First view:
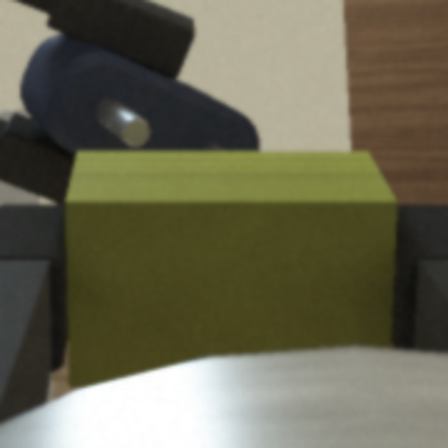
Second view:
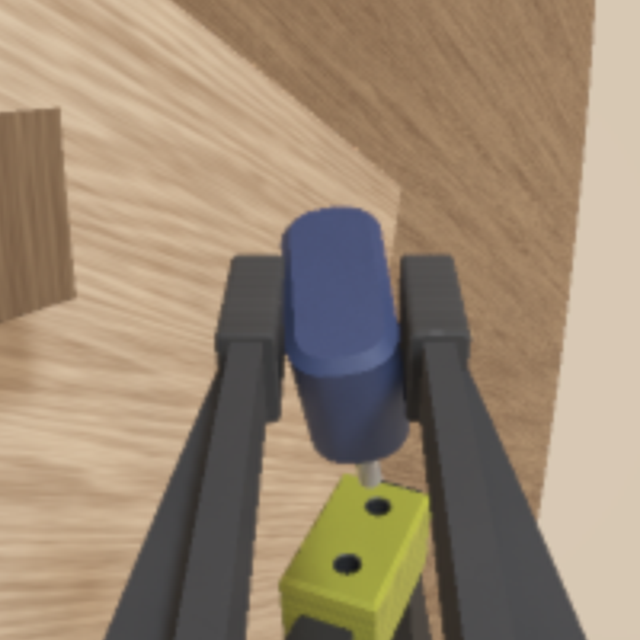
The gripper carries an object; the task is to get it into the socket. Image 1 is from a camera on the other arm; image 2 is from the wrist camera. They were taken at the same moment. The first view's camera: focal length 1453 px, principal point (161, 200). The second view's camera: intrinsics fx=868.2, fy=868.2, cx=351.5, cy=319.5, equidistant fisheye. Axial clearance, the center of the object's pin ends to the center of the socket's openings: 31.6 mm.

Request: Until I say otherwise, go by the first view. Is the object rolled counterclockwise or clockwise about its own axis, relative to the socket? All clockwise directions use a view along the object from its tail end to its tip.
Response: Counterclockwise
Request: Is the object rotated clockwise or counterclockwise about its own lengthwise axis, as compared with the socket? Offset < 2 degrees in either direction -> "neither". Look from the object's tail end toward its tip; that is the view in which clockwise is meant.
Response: Counterclockwise
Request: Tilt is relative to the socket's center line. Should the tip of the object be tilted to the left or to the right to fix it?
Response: The tip should be tilted to the left.
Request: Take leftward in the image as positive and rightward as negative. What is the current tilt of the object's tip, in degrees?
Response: -16°
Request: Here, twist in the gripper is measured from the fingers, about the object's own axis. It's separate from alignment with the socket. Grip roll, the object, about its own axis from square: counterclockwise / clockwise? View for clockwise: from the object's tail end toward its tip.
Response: Counterclockwise
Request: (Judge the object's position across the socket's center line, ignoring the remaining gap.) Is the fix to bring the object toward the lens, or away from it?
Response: Away from the lens, 2.0 mm.
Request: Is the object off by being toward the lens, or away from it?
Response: Toward the lens, 2.0 mm.
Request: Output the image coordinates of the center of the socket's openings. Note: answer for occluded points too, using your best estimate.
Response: (223, 225)
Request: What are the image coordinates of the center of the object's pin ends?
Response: (191, 156)
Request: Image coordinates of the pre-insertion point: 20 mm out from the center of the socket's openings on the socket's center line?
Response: (217, 186)
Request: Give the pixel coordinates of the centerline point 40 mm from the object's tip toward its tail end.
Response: (125, 109)
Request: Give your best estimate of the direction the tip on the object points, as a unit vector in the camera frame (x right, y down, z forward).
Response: [0.27, 0.23, -0.93]
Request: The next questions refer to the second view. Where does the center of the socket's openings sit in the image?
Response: (363, 534)
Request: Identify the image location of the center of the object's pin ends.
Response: (365, 439)
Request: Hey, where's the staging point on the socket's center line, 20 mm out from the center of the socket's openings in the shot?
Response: (364, 469)
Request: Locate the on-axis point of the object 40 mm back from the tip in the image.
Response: (338, 298)
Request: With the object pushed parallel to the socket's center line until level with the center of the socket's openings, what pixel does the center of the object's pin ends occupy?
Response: (364, 546)
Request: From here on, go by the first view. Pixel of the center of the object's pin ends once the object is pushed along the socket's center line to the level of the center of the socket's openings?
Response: (196, 214)
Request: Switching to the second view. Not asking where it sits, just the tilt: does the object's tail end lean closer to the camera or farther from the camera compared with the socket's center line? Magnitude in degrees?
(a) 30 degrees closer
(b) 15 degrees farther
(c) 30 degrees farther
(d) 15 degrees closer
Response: d
